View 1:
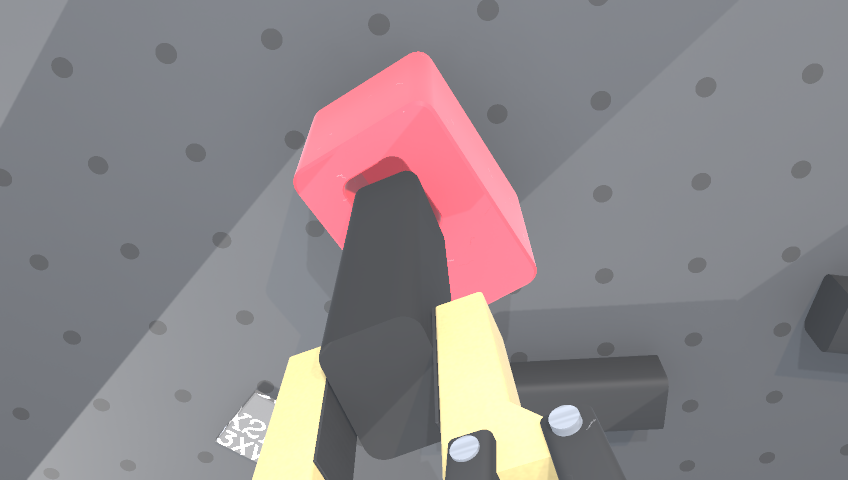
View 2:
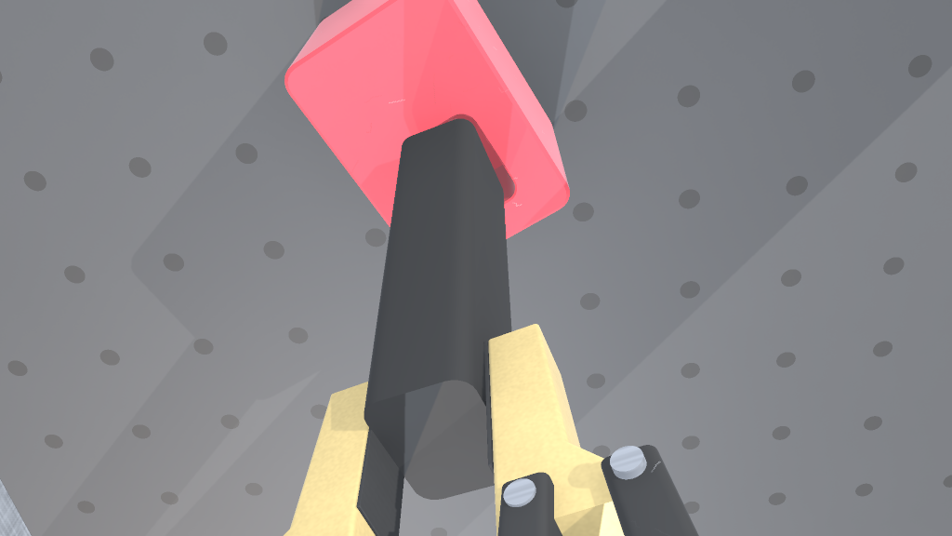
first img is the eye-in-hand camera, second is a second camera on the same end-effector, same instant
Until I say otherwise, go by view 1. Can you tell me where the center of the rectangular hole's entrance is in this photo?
(393, 205)
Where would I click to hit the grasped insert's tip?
(400, 220)
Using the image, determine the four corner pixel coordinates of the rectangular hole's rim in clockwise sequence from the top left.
(338, 186), (396, 152), (446, 223), (390, 255)
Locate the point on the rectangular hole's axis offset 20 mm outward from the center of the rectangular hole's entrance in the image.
(391, 237)
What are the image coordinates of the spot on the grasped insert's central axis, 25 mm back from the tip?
(398, 251)
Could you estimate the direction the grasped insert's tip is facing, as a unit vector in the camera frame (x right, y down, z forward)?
[-0.01, -0.36, 0.93]
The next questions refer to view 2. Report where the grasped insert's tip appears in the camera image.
(453, 171)
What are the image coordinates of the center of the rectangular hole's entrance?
(461, 171)
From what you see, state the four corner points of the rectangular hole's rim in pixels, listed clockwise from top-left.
(401, 149), (466, 109), (520, 193), (457, 229)
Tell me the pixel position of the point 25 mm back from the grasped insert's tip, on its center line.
(451, 223)
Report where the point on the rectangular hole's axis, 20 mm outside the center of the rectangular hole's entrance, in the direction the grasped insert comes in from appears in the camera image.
(461, 202)
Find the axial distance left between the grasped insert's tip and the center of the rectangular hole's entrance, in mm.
5.3
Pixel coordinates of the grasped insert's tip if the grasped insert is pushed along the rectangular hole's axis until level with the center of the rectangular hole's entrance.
(453, 163)
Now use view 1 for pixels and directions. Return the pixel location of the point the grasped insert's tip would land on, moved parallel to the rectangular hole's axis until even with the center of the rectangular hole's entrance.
(400, 212)
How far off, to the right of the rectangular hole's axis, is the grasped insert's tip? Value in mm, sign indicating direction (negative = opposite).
2.3
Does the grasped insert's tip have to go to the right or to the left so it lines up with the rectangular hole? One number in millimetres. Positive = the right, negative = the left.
-2.3
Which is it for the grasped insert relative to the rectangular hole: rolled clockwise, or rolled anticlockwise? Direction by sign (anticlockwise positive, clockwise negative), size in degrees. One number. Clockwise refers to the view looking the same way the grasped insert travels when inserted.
-10
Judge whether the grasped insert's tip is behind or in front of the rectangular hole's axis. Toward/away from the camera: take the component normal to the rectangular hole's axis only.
Behind
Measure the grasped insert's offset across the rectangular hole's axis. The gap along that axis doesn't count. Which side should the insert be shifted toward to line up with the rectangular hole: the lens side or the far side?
the lens side
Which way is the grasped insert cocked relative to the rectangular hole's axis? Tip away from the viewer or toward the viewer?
Away
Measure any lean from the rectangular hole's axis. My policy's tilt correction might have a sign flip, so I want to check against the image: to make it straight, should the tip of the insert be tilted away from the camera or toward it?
The tip should be tilted toward the camera.
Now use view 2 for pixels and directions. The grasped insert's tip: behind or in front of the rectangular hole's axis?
In front
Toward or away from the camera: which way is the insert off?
Toward the camera
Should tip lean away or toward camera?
away
